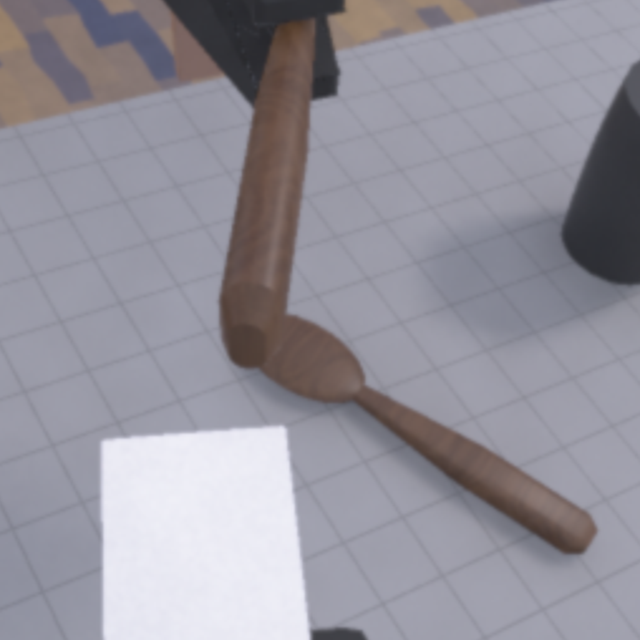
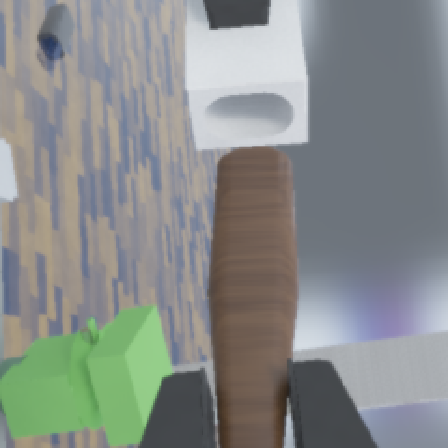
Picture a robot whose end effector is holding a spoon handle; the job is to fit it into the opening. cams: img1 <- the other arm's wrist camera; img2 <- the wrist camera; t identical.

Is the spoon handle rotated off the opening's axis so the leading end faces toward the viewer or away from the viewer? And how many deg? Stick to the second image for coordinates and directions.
Away, 12 degrees
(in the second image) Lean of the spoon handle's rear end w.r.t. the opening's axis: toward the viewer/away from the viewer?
Toward
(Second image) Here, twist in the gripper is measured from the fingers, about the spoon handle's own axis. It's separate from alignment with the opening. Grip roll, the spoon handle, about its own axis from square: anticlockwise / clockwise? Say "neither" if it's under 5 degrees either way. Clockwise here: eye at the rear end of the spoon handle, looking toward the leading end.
neither
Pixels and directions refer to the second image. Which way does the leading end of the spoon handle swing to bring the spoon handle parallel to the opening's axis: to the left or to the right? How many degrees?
Left, 2 degrees
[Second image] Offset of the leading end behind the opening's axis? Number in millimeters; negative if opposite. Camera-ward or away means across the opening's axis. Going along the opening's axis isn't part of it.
-7
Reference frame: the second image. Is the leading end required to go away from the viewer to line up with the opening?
Yes
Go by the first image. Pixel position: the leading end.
(246, 347)
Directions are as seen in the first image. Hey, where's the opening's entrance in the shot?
(199, 490)
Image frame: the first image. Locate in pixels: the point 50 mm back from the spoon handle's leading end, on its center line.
(289, 81)
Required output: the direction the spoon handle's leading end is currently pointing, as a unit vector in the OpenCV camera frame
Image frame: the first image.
[-0.14, 0.82, -0.55]
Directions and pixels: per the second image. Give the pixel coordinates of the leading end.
(254, 156)
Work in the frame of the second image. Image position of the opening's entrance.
(248, 116)
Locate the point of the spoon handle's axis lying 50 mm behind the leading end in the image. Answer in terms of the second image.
(252, 343)
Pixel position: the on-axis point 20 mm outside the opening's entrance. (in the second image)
(253, 183)
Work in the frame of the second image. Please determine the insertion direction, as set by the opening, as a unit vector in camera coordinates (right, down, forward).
[-0.03, -0.76, 0.65]
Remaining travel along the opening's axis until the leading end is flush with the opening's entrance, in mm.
19 mm
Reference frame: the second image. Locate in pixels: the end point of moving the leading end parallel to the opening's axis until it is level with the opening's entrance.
(250, 92)
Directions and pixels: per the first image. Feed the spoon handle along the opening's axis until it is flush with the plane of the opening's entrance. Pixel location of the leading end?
(260, 482)
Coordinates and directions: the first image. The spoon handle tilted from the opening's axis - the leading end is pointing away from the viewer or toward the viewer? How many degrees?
Toward, 2 degrees
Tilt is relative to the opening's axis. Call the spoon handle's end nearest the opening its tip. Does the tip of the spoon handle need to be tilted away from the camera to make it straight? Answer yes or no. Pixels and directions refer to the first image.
yes
